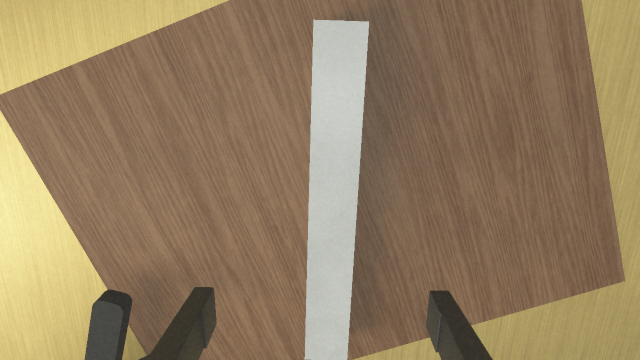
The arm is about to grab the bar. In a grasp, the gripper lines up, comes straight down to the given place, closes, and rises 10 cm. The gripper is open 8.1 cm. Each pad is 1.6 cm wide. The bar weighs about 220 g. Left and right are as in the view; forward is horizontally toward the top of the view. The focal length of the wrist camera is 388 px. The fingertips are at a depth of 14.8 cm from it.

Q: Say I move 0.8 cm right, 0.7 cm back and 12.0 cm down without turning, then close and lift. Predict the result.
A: It's held firmly, and lifts cleanly.

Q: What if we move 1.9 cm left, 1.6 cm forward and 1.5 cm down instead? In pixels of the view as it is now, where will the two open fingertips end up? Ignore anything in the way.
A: [174, 249] and [373, 252]

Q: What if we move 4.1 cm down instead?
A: [238, 254] and [406, 257]

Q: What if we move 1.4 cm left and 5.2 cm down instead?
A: [214, 244] and [373, 246]

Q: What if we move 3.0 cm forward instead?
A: [208, 233] and [434, 237]

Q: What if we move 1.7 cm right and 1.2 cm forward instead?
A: [257, 277] and [475, 280]

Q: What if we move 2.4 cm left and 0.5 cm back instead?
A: [155, 316] and [364, 319]
